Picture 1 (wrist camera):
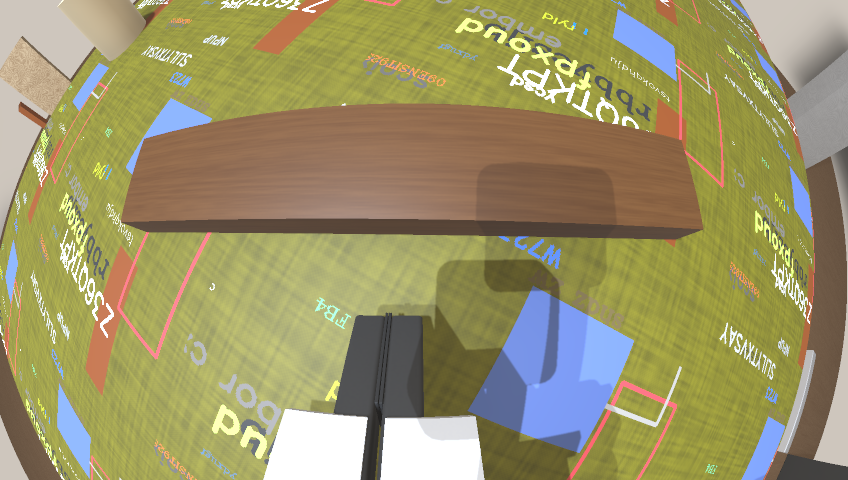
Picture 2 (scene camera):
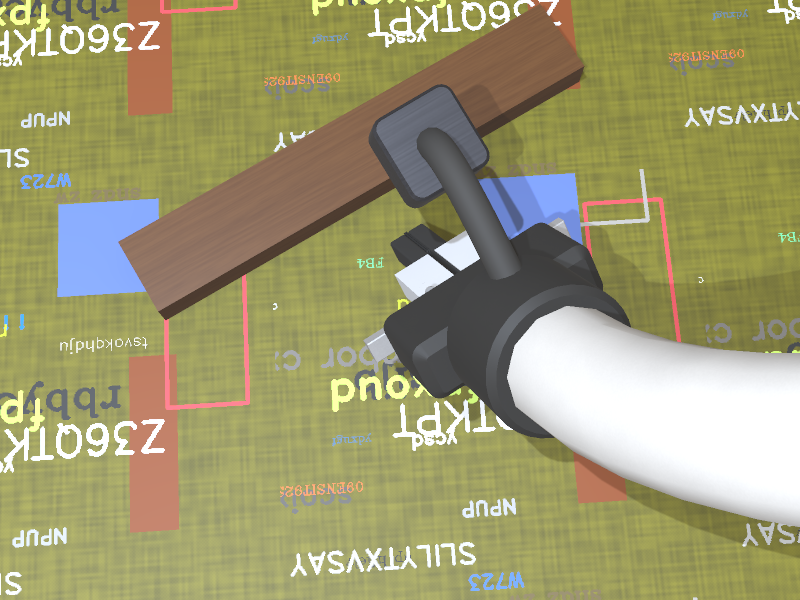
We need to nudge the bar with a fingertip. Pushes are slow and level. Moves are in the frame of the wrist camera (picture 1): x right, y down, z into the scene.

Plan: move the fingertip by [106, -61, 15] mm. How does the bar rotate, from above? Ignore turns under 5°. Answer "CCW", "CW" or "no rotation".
CCW

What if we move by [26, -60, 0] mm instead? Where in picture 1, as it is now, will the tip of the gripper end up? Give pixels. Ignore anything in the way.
[473, 137]

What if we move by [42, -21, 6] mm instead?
[517, 259]

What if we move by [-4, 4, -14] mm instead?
[368, 353]

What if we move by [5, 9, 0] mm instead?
[405, 354]
